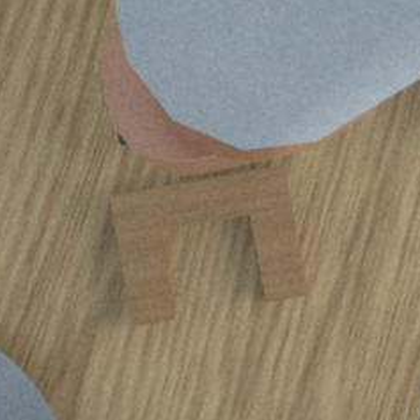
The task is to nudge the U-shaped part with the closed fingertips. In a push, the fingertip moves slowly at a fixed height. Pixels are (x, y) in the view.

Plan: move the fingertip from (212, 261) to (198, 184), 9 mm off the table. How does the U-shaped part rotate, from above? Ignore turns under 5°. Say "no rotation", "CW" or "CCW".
no rotation
